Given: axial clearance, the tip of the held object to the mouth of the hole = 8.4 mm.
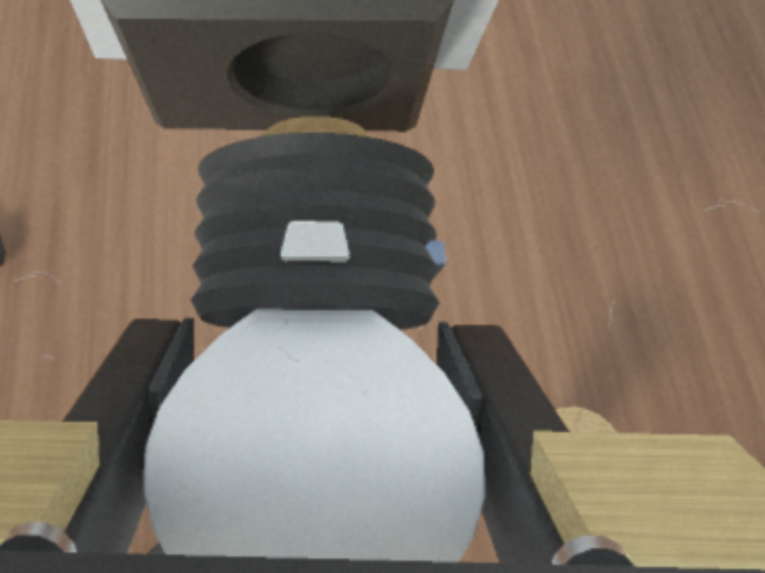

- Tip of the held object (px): (315, 135)
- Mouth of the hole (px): (312, 79)
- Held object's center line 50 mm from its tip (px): (313, 477)
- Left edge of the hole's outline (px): (233, 78)
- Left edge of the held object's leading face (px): (266, 135)
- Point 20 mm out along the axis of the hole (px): (310, 200)
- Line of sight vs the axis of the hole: 61°
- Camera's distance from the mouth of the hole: 11.9 cm
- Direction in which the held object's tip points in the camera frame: [0.01, -0.96, 0.29]
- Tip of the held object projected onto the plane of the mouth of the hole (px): (316, 88)

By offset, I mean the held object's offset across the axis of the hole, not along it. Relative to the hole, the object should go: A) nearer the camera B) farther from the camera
A

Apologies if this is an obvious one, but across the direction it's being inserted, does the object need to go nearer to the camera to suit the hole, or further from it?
nearer

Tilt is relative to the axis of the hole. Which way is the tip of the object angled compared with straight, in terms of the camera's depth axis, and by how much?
Toward the camera, 3°

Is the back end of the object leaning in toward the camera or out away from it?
away

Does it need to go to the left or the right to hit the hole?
left

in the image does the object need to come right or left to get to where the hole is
left
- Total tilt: 3°
